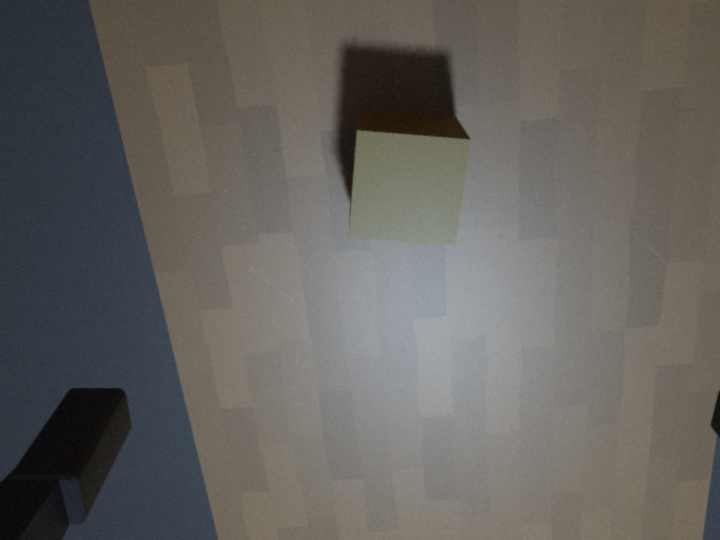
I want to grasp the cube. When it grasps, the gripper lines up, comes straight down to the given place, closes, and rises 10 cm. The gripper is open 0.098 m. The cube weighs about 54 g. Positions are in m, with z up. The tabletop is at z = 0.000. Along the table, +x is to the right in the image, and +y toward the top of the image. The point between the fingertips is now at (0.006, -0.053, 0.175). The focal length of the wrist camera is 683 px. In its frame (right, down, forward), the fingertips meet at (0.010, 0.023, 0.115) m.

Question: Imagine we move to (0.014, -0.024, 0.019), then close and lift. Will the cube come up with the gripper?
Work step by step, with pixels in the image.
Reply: Open fingertips: (273, 88) and (545, 87)
Their height above the table: 0.019 m
Way in: clear.
Between the pads: nothing. They close 0.008 m to the side of it.
Answer: No.

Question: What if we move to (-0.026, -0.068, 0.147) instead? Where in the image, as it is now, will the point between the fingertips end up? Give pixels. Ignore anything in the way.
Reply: (257, 389)

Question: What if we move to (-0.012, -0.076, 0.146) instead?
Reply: (322, 416)

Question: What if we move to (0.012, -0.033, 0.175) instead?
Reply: (461, 303)

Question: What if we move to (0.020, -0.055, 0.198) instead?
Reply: (534, 516)

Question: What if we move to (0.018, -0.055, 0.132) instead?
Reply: (458, 305)

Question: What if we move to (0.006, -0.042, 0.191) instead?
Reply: (433, 410)

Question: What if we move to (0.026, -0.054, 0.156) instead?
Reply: (516, 354)

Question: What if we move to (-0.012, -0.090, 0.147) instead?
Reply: (327, 472)
